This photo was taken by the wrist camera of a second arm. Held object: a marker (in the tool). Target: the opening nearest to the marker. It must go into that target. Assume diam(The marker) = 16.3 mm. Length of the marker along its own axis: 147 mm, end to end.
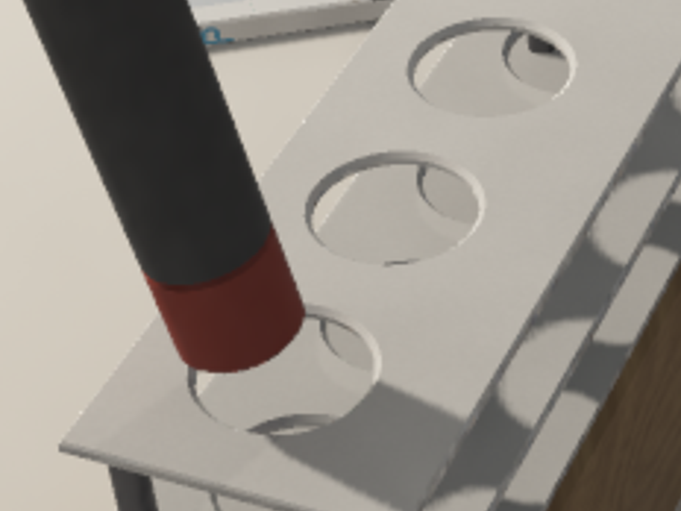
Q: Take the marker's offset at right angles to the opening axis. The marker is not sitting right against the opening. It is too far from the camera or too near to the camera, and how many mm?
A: Too near to the camera, by 1.9 mm.
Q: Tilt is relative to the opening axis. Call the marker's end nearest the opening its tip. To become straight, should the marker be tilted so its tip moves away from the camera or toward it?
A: It should be tilted so its tip moves away from the camera.
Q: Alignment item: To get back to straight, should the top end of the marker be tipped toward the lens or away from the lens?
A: The top end should be tipped 3° toward the lens.
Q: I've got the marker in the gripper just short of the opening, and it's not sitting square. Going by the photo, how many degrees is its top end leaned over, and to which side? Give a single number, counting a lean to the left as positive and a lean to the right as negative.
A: 10°
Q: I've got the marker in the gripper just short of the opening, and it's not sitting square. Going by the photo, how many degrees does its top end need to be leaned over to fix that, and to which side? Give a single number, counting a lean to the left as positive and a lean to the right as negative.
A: -10°
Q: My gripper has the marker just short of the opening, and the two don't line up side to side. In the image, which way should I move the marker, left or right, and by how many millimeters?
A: Right, 4.3 mm
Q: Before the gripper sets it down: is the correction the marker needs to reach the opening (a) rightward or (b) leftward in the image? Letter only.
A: a
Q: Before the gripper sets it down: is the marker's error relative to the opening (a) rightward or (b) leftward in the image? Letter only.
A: b
